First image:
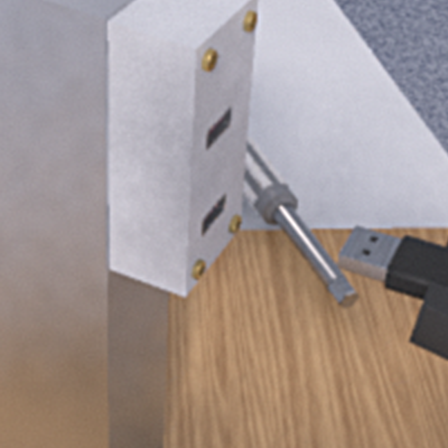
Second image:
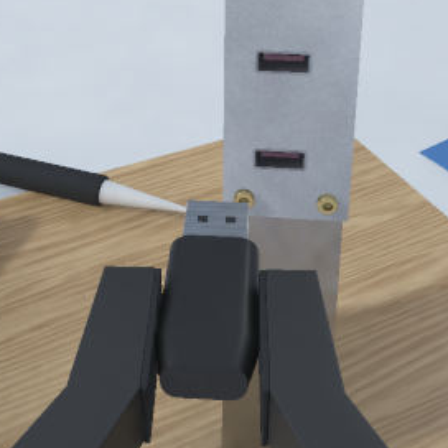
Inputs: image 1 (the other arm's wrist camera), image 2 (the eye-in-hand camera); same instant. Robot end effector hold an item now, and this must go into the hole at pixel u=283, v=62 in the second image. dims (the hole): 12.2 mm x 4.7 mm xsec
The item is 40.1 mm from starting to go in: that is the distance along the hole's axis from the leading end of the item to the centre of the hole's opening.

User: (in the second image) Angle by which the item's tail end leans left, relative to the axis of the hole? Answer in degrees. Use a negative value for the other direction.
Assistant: -2

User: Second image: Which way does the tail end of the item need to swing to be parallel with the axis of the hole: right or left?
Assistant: Left

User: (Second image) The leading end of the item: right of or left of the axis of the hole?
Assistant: Left

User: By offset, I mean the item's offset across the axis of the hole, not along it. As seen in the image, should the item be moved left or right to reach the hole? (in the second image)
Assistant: Right

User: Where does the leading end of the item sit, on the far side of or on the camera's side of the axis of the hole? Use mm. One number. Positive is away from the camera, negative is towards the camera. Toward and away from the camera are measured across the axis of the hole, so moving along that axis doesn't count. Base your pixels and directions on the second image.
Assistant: 13

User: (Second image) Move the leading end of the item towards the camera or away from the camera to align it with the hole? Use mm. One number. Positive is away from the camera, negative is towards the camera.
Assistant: -13

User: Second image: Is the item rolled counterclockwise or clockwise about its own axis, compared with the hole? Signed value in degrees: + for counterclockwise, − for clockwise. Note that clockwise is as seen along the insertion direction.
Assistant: 0

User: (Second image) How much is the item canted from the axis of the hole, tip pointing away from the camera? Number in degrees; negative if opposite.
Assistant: 1
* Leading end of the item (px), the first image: (346, 246)
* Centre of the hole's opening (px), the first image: (219, 128)
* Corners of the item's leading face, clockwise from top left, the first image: (355, 224), (353, 239), (336, 268), (338, 253)
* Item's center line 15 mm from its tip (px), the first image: (406, 264)
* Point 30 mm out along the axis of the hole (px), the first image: (331, 165)
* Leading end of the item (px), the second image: (218, 210)
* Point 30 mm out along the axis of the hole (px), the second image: (282, 131)
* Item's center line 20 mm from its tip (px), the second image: (211, 284)
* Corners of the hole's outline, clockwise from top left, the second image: (258, 52), (309, 55), (308, 72), (257, 70)
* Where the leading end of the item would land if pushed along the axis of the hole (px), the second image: (232, 104)
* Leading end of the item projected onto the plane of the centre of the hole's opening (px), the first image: (193, 193)

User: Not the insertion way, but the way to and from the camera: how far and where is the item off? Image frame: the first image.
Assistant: 2 mm too close to the camera

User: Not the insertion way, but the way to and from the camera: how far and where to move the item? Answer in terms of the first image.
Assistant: 2 mm farther from the camera

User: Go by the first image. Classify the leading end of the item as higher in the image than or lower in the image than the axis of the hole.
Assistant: Lower

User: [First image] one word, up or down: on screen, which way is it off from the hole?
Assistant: down
